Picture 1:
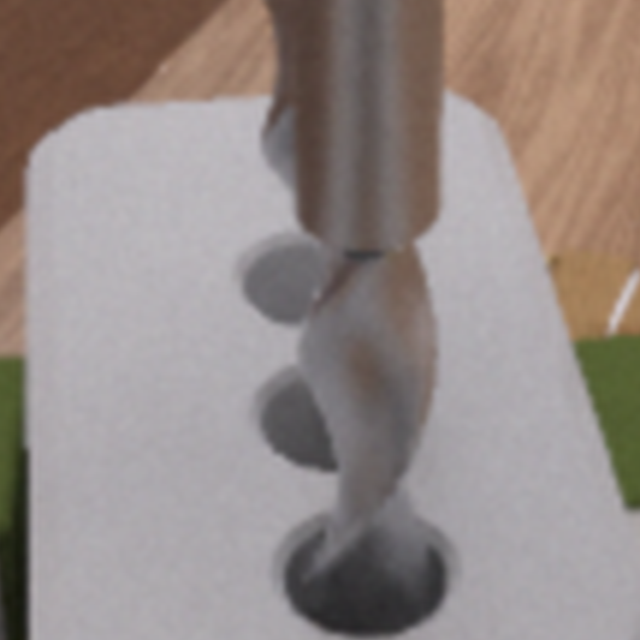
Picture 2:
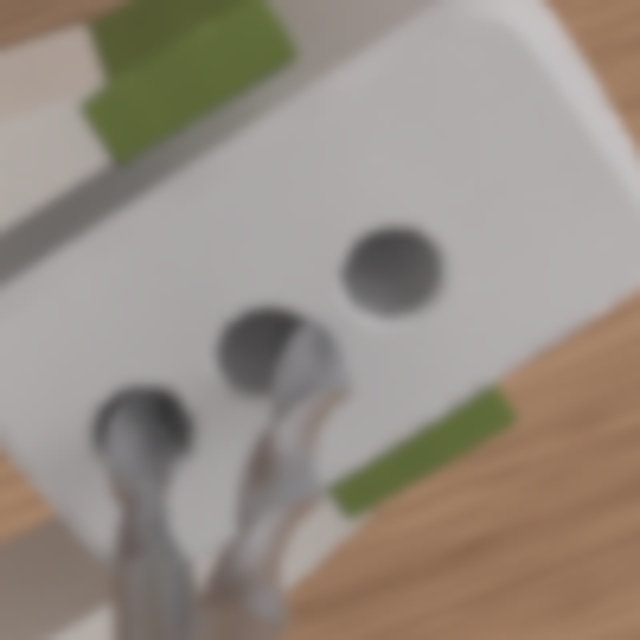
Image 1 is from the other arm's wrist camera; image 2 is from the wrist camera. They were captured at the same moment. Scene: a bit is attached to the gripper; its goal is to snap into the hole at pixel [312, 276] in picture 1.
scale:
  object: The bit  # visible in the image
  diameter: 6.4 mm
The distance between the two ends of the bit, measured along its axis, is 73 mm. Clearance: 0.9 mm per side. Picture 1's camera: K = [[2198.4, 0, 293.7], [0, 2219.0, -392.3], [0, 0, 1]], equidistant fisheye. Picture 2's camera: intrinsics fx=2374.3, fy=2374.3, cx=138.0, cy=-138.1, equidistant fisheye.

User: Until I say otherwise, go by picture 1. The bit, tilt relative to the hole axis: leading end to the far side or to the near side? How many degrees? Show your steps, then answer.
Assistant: Leading end at [364, 348]
10 mm back along its center line: [341, 231]
If it were straight, that would be at [364, 201]
The difference has a component of 24.3 px to the near side
At about 11.52 px/mm, that's 24.3 / 11.52 = 2.1 mm
Its rear end leans asin(2.1 / 10) = 12° that way, so its leading end points to the far side
So: Far side, 12 deg
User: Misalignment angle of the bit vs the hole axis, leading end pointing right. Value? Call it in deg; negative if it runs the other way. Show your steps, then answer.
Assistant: Leading end at [364, 348]
10 mm back along its center line: [341, 231]
If it were straight, that would be at [364, 201]
The difference has a component of 23.2 px left
At about 19.31 px/mm, that's 23.2 / 19.31 = 1.2 mm
Its rear end leans asin(1.2 / 10) = 7° that way, so its leading end points right
So: +7
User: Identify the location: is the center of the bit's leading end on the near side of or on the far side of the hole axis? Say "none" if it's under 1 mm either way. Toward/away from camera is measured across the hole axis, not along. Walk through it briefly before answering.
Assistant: Picture 1: leading end at [364, 348], hole at [312, 276]
Picture 2: leading end at [324, 353], hole at [392, 276]
Let g be the gap along the axis, d the offset away from picture 1's camera, and s the offset to the right in picture 1
s ≈ 2.9 mm
In picture 1 it looks -4.0 mm out along the axis: 0.79 g + 0.62 d - 0.01 s = -4.0
In picture 2 it looks -6.9 mm across the axis (right is positive): 0.98 d + 0.2 s = -6.9
Solving: g = 1.0 mm, d = -7.6 mm
So: Near side
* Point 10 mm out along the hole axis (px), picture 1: [310, 134]
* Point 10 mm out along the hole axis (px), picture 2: [410, 336]
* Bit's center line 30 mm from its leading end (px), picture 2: [261, 556]
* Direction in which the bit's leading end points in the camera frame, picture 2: [0.21, -0.28, 0.94]
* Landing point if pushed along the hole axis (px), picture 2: [322, 347]
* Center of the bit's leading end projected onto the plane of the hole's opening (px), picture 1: [364, 361]
